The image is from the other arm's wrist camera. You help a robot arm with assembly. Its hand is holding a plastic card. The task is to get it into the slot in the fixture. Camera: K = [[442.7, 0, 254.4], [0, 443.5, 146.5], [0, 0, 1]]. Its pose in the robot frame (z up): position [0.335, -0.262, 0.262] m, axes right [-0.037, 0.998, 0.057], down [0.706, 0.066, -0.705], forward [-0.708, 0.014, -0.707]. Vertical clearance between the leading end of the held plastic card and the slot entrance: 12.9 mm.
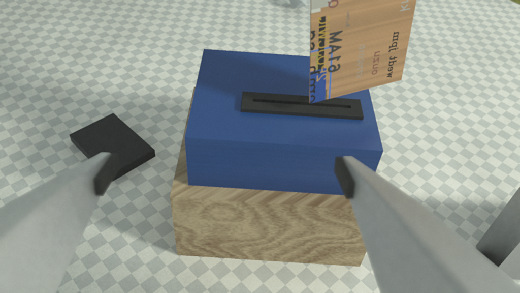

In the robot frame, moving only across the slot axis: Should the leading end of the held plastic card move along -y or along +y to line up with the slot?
-y

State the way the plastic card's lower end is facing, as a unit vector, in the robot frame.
[0.01, 0.13, -0.99]
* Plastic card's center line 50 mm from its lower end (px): (365, 4)

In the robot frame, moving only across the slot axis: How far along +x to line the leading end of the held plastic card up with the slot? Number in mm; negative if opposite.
-2.7

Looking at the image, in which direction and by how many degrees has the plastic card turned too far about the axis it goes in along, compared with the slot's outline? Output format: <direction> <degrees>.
counterclockwise 19.1

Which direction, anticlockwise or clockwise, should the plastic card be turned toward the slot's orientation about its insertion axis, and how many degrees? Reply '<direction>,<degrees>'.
clockwise,19.1
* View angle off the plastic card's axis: 52.9°
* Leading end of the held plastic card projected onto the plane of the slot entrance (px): (351, 109)
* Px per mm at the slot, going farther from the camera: 1.1
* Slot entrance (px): (302, 103)
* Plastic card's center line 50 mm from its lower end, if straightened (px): (379, 5)

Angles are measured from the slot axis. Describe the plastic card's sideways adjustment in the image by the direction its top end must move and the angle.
Right, 7.5°

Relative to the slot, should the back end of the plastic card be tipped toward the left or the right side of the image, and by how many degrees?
Toward the right side, 7.5 degrees
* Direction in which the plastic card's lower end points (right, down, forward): [0.08, 0.71, 0.70]
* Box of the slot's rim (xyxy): [252, 98, 351, 108]
